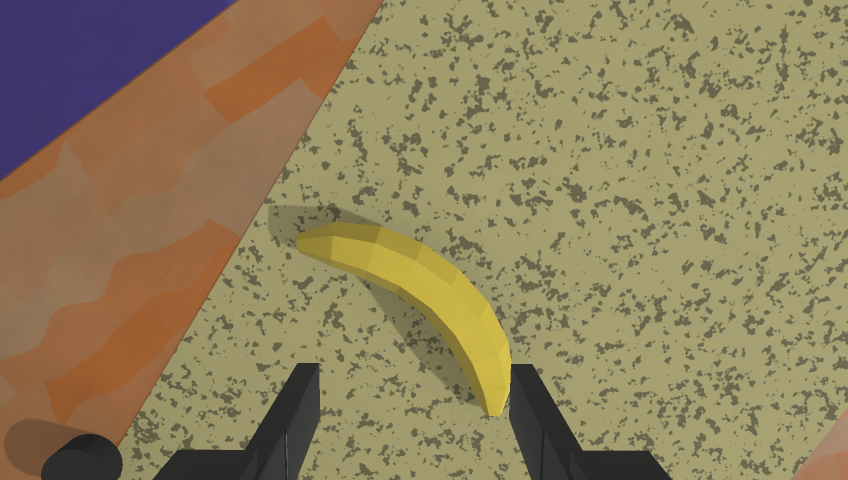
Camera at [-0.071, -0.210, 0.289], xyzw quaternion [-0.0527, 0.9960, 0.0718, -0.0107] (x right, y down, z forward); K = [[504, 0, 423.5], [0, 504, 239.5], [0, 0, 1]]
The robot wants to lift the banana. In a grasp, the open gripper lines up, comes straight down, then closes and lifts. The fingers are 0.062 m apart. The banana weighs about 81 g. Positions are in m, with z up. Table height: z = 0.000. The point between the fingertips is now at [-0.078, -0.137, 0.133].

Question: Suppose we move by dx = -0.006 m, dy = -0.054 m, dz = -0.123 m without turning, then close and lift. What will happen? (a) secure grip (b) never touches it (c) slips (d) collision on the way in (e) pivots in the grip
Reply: b
